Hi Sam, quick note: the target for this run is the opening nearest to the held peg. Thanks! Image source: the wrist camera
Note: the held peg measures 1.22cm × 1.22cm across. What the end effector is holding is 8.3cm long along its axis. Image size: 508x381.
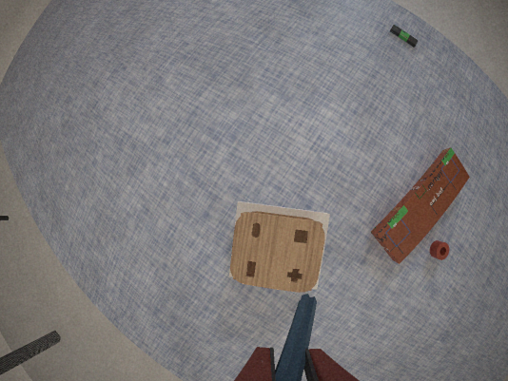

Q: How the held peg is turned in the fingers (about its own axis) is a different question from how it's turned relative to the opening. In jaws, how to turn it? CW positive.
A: +29°
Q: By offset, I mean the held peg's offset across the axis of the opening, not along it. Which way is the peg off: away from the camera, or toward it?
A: away
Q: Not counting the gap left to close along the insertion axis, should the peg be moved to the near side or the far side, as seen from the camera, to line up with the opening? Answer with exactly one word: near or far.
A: near
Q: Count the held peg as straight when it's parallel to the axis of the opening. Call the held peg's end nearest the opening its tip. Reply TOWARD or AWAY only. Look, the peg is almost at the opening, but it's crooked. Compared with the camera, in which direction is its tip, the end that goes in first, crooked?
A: TOWARD
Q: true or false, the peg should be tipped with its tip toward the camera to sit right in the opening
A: false
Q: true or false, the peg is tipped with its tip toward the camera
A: true
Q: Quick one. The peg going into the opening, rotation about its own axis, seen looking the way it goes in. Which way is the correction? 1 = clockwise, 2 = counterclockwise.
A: 1
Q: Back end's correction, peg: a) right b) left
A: a
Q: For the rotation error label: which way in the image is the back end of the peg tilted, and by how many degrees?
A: Left, 11°
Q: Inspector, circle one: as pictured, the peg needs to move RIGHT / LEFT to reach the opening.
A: Left
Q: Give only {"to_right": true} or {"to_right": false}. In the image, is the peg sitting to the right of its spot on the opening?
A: {"to_right": true}
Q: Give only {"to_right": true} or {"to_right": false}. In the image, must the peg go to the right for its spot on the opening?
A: {"to_right": false}
